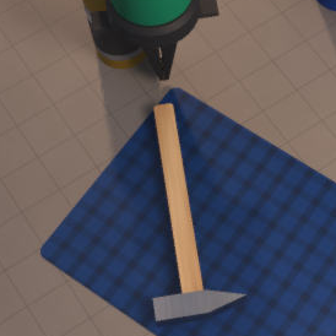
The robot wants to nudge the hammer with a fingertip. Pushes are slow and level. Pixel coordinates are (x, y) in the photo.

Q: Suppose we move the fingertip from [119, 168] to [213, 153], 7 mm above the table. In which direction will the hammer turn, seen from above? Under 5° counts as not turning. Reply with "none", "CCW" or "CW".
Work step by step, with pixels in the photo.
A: In the photo, it goes mostly right.
The center of mass is at [190, 291].
The push's line passes above the center of mass.
Pushing right, above the center of mass, turns it clockwise.
Answer: CW
